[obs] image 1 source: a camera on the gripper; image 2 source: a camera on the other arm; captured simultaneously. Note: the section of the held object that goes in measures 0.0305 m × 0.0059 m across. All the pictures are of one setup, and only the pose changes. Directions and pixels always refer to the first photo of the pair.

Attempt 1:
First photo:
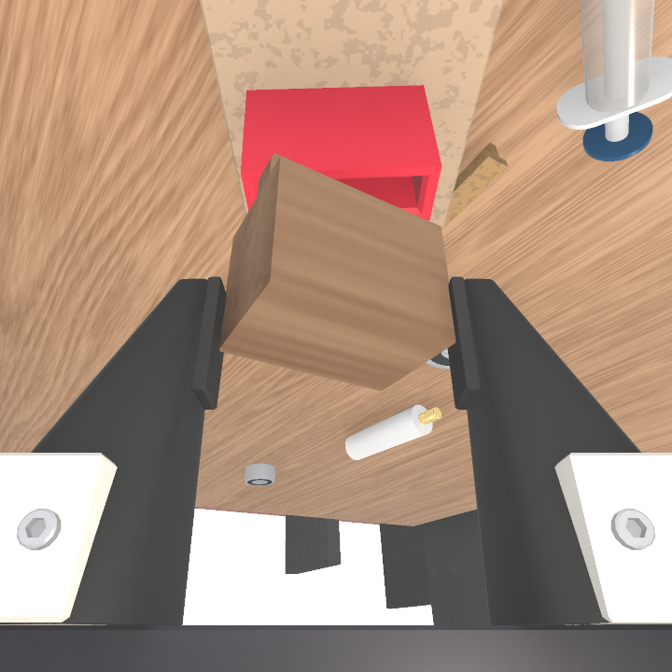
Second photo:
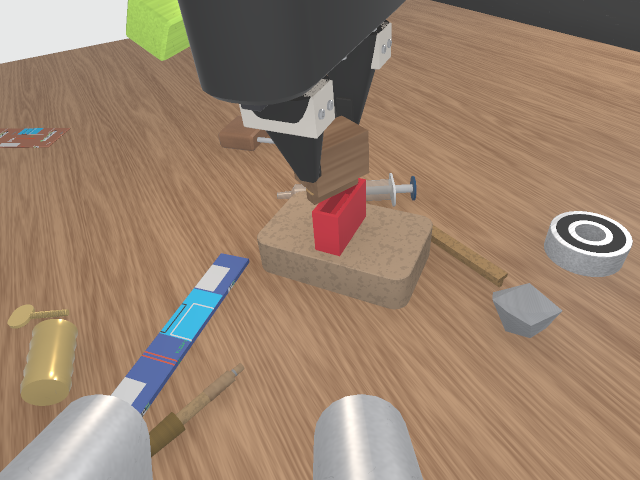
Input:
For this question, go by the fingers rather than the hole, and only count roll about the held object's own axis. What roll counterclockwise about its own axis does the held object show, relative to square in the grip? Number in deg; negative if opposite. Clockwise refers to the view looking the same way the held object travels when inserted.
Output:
-29.5
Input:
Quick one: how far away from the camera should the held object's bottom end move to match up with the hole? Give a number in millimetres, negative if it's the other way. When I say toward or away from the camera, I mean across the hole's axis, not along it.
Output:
3
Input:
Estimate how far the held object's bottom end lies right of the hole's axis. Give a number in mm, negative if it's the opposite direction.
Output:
-1
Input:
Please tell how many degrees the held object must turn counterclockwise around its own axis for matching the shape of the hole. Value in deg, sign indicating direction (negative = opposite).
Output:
29.5
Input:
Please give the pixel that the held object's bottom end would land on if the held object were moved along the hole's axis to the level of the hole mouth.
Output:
(335, 186)
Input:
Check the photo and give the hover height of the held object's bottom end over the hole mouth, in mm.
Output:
2

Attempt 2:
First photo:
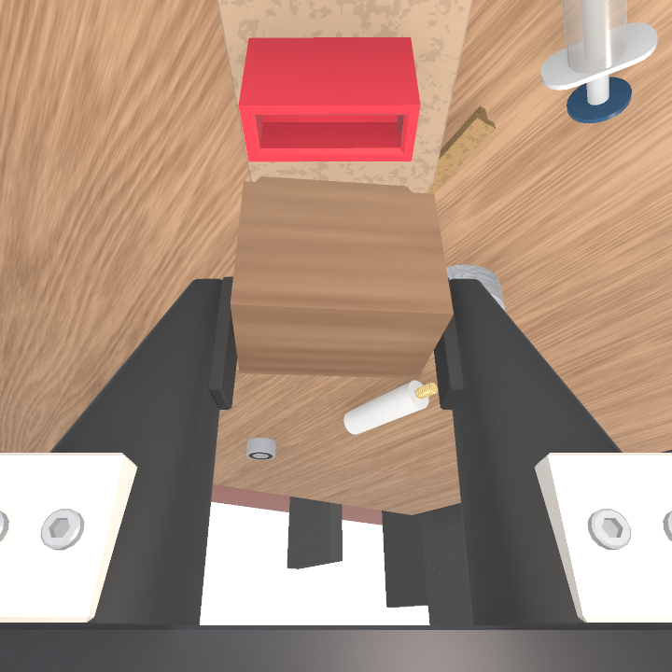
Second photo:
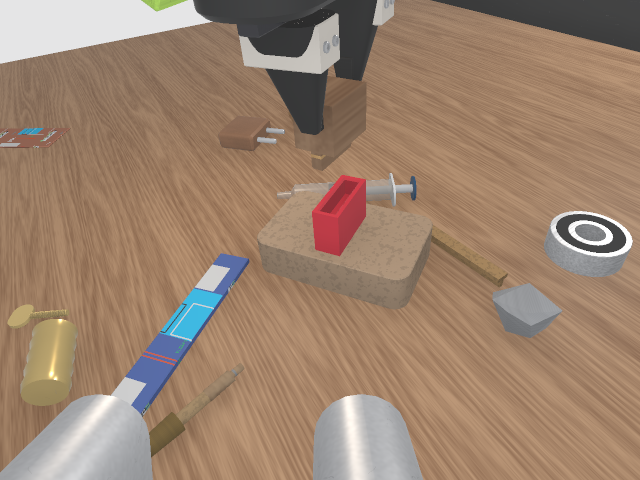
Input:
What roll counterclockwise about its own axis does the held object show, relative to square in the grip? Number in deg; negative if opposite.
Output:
-6.0
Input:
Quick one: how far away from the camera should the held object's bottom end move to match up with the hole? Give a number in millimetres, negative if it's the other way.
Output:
4
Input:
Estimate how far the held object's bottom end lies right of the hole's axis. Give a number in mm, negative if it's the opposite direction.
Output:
1
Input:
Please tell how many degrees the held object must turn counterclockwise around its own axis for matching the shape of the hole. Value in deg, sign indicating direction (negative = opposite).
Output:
6.0
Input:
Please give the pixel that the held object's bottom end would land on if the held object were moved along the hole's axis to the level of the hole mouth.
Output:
(333, 120)
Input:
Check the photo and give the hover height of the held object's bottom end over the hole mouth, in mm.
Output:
22

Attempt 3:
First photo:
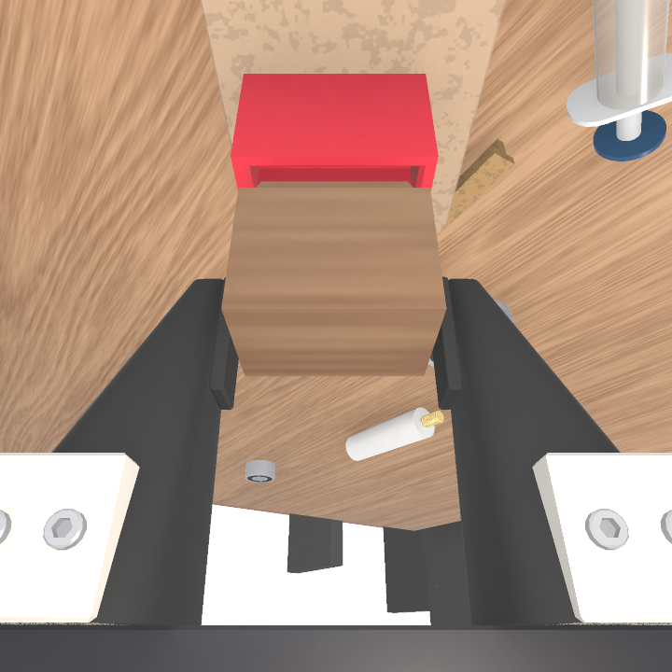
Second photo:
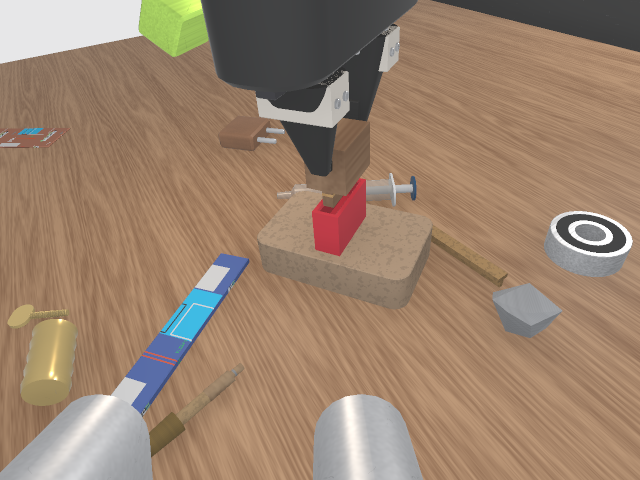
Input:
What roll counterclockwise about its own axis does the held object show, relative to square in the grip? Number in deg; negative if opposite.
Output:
0.0
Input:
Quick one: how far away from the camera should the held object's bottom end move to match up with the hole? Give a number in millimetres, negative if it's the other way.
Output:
0
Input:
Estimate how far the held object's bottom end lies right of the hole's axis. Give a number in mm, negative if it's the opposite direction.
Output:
0
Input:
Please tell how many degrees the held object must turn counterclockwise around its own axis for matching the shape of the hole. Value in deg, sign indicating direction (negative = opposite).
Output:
0.0
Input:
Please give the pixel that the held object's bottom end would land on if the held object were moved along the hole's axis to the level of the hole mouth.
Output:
(334, 186)
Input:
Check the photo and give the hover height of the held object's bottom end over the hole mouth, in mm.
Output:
2
